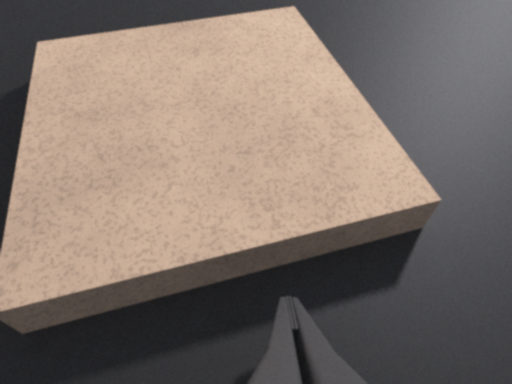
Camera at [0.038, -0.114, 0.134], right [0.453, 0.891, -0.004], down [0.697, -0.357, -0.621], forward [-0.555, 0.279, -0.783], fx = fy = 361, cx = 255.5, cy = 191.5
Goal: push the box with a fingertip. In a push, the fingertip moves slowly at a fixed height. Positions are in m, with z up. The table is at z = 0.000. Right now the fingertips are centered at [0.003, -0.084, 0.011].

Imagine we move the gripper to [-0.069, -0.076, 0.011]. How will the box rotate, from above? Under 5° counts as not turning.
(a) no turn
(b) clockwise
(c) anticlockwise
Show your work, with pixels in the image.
The push goes from [288, 312] to [224, 166].
In the image, it goes mostly up.
The center of mass is at [199, 120].
The push's line passes through the center of mass.
Pushing up, through the center of mass, slides it with almost no turn.
Answer: a

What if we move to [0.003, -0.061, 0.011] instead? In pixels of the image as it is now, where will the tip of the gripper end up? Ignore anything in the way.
[344, 283]

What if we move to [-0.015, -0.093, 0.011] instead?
[242, 281]

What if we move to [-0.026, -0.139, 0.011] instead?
[107, 309]
